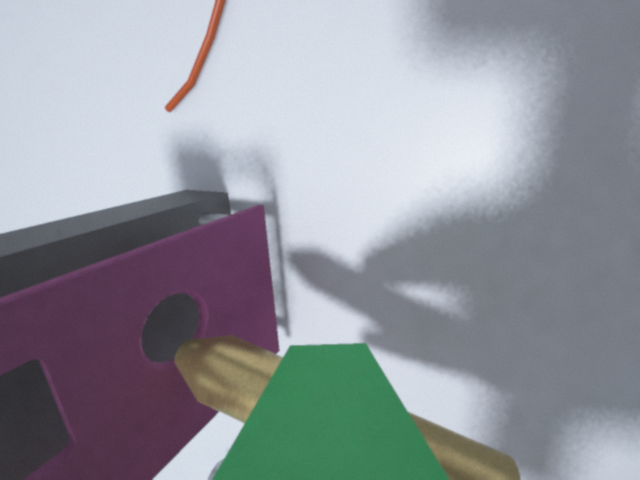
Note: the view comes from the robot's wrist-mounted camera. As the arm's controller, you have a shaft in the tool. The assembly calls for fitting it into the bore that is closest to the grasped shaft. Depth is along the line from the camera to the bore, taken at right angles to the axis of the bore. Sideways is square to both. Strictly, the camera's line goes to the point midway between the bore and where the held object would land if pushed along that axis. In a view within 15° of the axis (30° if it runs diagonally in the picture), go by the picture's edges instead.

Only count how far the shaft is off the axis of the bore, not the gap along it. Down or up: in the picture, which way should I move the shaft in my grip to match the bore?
up
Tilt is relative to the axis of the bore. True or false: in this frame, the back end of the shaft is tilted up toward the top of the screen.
False
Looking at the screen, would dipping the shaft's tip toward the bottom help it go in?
Yes
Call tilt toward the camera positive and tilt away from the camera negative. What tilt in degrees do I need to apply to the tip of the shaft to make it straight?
-20.0°
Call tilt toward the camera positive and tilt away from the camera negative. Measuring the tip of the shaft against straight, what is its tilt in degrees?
+20.0°
